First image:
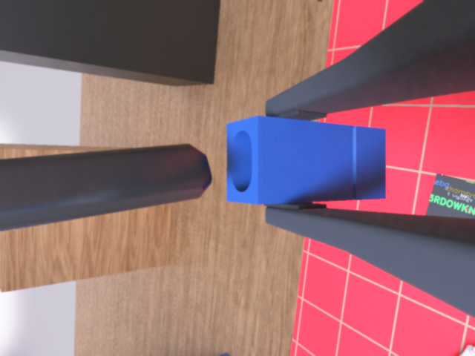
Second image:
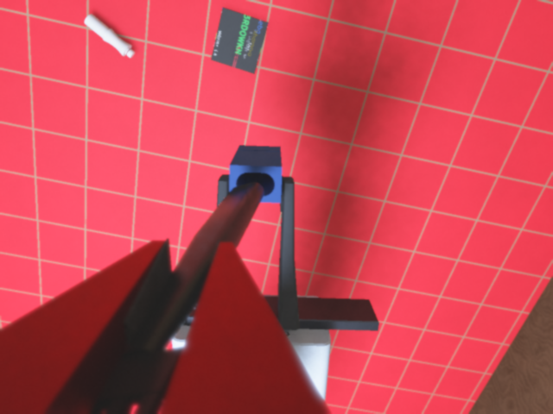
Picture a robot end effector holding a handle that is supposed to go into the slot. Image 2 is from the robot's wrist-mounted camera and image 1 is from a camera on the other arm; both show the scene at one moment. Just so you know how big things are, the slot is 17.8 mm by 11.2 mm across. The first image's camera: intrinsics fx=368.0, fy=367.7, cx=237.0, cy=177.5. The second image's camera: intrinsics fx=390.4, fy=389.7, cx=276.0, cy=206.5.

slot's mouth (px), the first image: [241, 161]
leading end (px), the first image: [205, 169]
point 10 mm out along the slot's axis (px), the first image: [209, 160]
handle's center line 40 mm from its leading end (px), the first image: [40, 190]
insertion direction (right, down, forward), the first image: [0.86, 0.00, 0.51]
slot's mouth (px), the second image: [255, 184]
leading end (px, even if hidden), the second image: [248, 191]
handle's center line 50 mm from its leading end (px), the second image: [218, 237]
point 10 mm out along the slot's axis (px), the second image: [254, 190]
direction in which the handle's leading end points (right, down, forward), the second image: [0.12, -0.33, 0.94]
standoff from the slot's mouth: 11 mm
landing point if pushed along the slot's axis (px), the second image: [250, 184]
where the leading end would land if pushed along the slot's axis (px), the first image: [241, 169]
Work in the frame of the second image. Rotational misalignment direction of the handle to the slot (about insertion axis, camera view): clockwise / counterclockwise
counterclockwise
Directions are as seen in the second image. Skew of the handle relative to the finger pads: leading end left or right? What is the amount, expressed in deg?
right, 7°
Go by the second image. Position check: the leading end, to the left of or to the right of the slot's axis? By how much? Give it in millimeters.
left, 2 mm
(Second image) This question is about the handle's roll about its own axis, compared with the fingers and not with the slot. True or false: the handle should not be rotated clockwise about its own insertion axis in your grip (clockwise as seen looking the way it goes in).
False
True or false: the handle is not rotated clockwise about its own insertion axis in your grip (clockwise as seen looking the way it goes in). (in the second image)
True
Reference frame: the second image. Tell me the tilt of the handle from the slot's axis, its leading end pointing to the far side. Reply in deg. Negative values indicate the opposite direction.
-2
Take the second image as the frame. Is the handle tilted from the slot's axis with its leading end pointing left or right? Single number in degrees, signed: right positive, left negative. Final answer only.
7
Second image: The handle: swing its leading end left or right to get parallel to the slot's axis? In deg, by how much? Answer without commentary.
left, 7°
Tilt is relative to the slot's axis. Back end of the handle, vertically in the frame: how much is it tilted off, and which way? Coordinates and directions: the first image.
7°, down
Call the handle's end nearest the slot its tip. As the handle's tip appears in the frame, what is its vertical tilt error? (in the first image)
Tip tilted up
